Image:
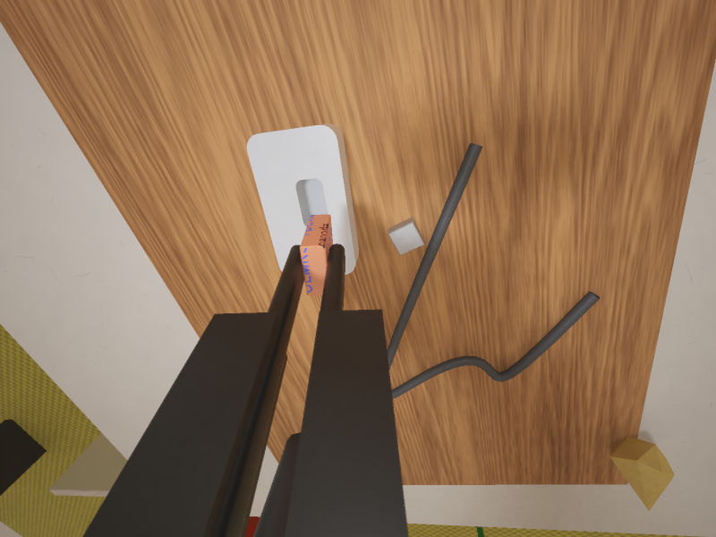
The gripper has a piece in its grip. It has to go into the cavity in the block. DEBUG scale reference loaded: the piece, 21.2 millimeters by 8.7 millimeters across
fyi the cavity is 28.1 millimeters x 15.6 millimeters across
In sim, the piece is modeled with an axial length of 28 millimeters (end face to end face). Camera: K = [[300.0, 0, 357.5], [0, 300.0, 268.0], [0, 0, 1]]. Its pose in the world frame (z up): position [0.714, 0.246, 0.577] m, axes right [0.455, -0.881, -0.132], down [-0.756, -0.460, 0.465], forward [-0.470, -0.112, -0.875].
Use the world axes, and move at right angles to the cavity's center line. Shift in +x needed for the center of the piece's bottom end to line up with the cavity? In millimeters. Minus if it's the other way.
-5.9

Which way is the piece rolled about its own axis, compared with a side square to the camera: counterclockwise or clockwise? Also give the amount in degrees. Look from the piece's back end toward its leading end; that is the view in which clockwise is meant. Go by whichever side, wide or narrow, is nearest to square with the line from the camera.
counterclockwise, 15.4°

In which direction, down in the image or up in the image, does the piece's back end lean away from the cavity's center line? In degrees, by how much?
down, 4.7°

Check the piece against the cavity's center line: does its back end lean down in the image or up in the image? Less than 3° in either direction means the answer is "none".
down

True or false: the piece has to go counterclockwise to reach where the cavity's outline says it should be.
True.

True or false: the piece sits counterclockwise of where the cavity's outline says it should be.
False.

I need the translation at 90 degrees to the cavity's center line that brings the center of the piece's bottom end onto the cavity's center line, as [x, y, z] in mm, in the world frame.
[-5.9, 15.0, 0.0]

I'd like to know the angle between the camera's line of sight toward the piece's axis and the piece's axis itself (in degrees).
27.3°

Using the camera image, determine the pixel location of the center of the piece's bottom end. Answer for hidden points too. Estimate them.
[322, 236]

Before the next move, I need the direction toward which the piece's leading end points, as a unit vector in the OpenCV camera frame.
[-0.01, -0.54, 0.84]

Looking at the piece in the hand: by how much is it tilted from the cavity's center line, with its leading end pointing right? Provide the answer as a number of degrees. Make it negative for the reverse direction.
-8.0

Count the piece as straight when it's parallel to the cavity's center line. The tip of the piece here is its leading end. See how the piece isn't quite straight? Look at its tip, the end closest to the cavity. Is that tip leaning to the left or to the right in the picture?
Left

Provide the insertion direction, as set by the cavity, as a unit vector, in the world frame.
[0.00, 0.00, -1.00]

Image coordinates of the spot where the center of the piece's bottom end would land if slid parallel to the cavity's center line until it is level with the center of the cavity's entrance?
[340, 208]

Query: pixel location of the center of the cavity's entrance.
[312, 204]

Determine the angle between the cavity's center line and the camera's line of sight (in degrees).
22.5°

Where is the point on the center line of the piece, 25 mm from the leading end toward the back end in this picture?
[316, 267]

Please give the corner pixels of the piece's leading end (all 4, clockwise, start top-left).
[311, 215], [329, 214], [333, 256], [316, 257]

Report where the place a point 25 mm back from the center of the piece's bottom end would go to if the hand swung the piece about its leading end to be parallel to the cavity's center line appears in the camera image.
[306, 262]

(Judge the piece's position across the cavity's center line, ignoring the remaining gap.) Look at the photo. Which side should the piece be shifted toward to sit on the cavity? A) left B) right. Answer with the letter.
A

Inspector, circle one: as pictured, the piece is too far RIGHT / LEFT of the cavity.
Right

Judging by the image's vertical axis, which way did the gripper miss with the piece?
Down

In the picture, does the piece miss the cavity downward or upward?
It misses downward in the picture.
